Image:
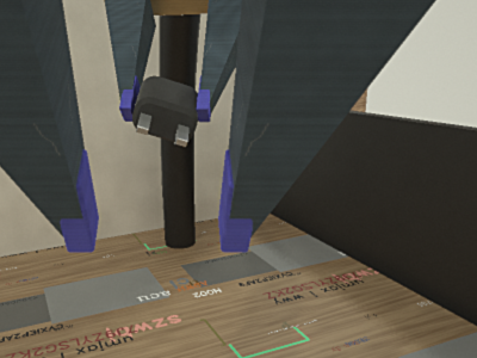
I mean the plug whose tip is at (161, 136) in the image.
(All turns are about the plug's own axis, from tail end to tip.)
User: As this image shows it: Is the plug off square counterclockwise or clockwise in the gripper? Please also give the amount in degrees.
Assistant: Clockwise, 21.3°
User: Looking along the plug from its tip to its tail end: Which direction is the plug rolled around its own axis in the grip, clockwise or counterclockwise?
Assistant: Clockwise
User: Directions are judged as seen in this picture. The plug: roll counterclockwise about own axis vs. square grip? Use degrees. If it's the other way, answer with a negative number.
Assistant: -21.3
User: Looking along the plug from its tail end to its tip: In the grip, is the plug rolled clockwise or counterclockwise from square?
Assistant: Counterclockwise
